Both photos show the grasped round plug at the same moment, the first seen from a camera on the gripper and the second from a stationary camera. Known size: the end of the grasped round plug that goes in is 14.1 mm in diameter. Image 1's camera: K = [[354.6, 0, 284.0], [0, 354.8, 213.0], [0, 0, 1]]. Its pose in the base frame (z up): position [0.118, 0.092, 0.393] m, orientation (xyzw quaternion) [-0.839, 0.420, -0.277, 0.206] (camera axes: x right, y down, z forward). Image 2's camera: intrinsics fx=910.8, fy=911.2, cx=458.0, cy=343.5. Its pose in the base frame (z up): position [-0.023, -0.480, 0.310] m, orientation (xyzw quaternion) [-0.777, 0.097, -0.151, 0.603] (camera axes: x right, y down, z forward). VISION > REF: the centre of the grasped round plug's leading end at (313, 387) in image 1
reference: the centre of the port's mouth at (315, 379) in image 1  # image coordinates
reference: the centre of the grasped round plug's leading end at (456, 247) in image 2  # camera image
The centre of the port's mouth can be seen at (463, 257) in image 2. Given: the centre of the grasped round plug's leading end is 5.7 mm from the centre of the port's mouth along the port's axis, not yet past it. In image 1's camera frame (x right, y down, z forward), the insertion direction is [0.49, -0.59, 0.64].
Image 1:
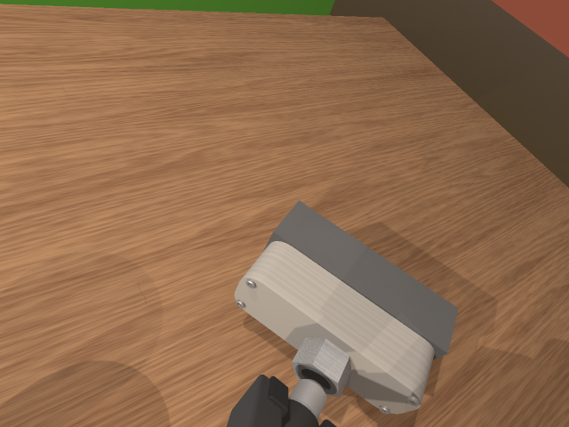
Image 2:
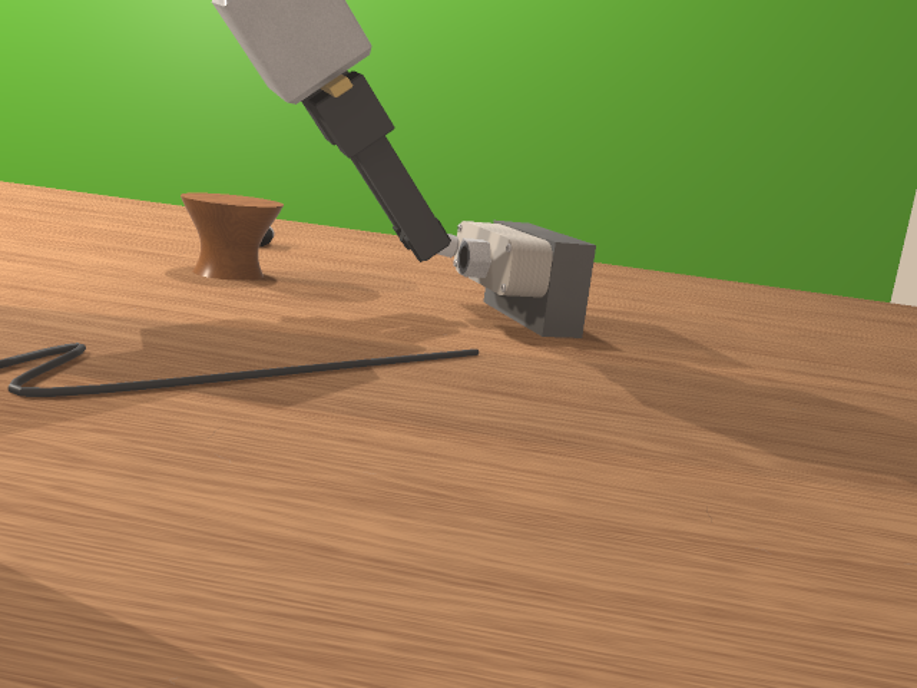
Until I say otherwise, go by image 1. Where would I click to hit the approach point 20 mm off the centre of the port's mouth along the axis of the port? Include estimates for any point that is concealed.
(294, 422)

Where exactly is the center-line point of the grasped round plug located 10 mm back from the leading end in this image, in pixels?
(303, 407)

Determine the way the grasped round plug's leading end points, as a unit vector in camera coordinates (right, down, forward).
[0.49, -0.43, 0.76]

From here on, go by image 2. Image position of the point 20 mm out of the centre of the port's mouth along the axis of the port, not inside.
(434, 255)

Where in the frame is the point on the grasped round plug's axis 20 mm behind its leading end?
(426, 239)

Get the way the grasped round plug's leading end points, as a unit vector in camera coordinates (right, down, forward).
[0.92, 0.23, 0.32]

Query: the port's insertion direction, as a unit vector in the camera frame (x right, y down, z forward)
[0.94, 0.03, 0.35]

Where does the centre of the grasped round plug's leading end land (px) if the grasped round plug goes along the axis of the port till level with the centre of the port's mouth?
(464, 248)

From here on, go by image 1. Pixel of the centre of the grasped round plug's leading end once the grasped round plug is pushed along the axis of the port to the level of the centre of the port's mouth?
(319, 376)

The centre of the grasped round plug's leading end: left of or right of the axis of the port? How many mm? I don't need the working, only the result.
0.9 mm right

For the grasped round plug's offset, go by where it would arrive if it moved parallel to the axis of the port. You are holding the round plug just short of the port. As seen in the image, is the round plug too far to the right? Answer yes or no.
Yes

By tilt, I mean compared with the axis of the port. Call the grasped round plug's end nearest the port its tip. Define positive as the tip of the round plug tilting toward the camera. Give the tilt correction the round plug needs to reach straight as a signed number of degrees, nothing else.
12

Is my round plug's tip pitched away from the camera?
Yes.

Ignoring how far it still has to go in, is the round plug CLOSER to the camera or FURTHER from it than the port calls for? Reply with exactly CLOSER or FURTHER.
CLOSER

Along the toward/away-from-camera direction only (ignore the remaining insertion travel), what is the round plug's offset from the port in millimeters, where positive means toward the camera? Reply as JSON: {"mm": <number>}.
{"mm": 5.7}

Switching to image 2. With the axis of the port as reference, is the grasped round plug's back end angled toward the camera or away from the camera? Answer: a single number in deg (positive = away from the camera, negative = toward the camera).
3

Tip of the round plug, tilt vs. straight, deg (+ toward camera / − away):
3°
